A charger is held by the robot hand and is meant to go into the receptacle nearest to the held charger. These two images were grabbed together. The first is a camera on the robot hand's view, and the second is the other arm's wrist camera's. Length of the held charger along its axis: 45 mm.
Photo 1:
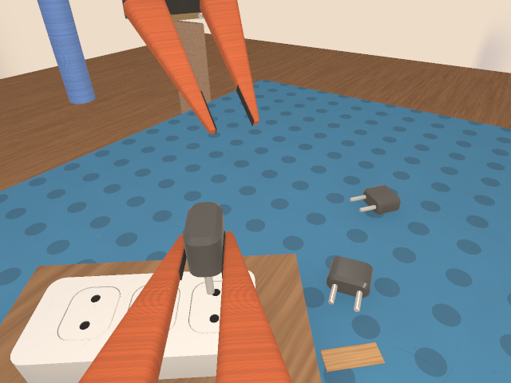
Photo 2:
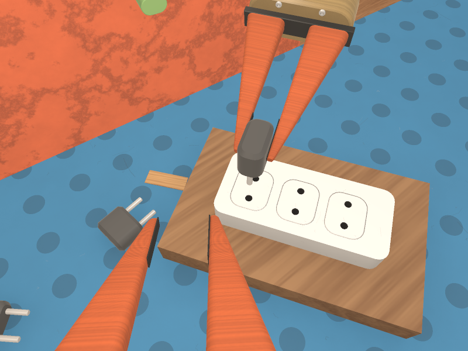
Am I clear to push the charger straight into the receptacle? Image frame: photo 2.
Yes. It's lined up and straight, so slide it straight in.
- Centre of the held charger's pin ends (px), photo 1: (211, 278)
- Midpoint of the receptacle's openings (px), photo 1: (215, 304)
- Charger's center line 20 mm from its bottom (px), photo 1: (208, 253)
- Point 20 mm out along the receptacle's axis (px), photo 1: (212, 283)
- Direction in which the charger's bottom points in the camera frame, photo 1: [0.02, 0.82, 0.57]
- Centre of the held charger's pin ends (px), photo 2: (253, 172)
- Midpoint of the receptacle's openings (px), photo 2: (252, 188)
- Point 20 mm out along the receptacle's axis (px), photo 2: (253, 175)
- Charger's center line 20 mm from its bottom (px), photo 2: (254, 157)
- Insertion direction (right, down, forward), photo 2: [0.01, 0.53, 0.85]
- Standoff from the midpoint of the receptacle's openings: 24 mm
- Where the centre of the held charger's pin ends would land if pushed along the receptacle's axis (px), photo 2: (252, 188)
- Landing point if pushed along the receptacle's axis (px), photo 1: (215, 304)
